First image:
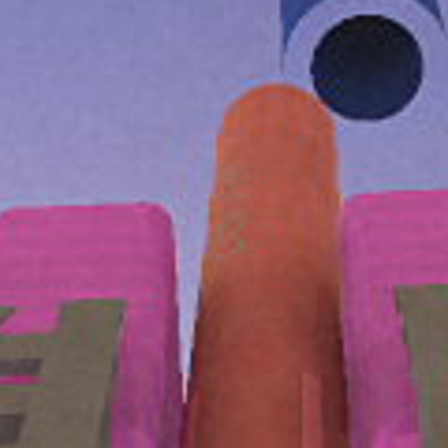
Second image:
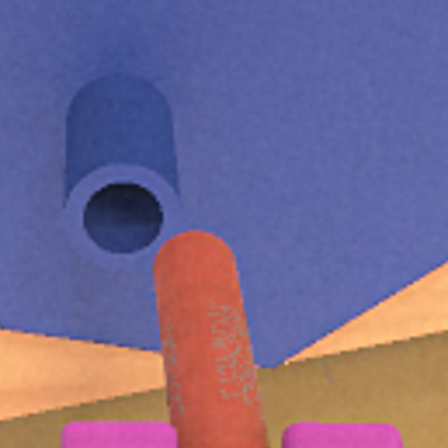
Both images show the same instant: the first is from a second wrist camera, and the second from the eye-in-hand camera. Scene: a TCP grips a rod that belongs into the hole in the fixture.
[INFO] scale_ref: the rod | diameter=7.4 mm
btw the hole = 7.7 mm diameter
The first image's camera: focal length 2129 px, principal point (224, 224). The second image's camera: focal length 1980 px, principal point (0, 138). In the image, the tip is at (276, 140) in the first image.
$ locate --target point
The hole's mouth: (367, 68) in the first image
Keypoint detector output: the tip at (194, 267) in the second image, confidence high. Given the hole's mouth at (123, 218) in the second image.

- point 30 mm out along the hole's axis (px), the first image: (393, 246)
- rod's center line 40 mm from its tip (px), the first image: (265, 421)
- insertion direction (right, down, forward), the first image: [0.01, -0.39, 0.92]
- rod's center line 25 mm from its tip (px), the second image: (216, 420)
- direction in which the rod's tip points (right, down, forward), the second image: [0.02, -0.42, 0.91]
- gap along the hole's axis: 12 mm
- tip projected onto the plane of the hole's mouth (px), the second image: (188, 213)
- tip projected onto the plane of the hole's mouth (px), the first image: (275, 79)

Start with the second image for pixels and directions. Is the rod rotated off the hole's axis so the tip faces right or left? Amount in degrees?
left, 1 degree

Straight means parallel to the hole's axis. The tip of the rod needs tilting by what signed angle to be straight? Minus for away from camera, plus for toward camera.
-2°

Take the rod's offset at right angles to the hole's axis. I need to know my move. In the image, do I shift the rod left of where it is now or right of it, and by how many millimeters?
Left of it, 6 mm
